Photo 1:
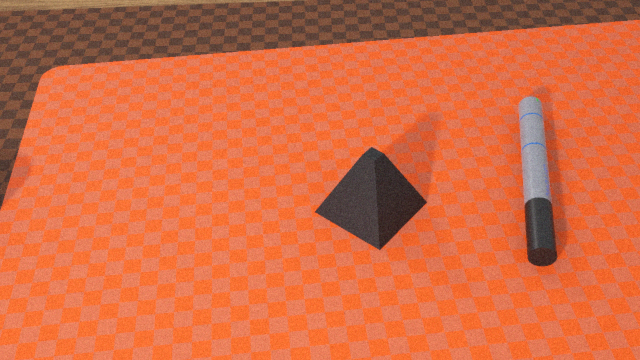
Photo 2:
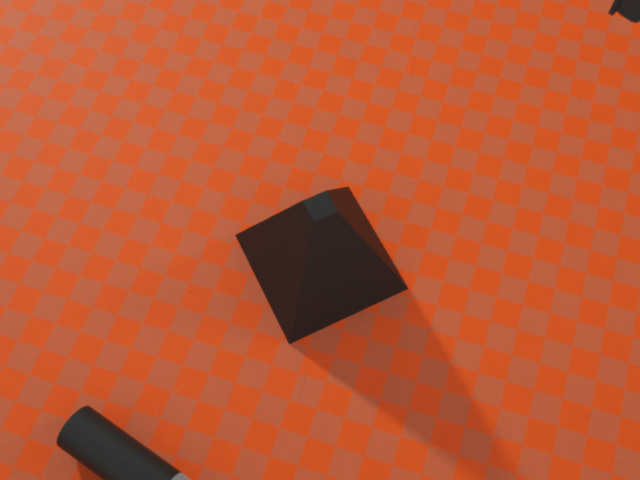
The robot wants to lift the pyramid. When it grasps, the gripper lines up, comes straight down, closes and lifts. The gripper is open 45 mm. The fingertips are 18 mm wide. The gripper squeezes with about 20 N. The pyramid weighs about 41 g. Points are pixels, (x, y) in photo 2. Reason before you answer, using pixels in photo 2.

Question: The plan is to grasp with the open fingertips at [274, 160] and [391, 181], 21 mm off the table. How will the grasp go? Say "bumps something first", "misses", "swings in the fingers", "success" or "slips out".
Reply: Way in: clear.
The fingers overlap it by 2 mm from their tips.
They meet a corner or a slope.
That's too steep for friction to hold.
Answer: slips out
